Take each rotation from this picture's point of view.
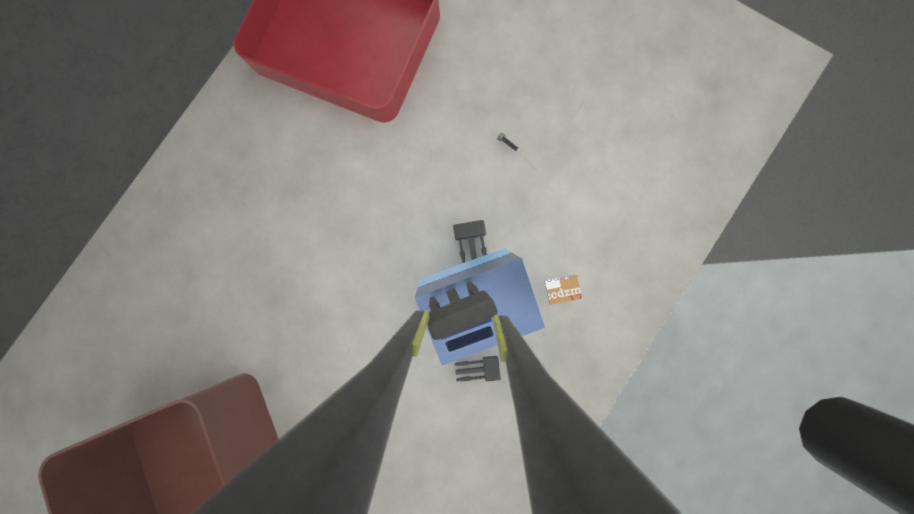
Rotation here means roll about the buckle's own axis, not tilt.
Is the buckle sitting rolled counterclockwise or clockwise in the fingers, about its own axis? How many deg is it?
counterclockwise, 23°
